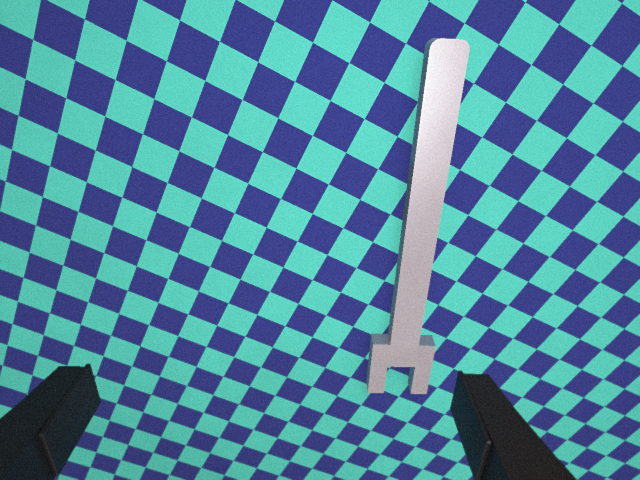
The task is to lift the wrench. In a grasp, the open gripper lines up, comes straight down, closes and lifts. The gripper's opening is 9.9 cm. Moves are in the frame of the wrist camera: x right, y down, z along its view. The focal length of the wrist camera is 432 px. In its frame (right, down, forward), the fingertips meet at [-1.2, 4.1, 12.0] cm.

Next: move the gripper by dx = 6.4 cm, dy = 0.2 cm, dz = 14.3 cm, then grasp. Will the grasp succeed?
Yes.

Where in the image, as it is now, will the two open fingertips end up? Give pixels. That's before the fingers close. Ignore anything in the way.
[324, 308] and [486, 311]

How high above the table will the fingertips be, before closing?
0.7 cm

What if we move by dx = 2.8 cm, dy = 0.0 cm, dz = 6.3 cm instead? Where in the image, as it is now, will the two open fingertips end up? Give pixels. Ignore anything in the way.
[240, 333] and [474, 338]

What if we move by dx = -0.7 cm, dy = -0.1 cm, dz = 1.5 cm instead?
[101, 364] and [417, 370]

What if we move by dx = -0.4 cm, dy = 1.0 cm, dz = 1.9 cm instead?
[114, 394] and [422, 400]
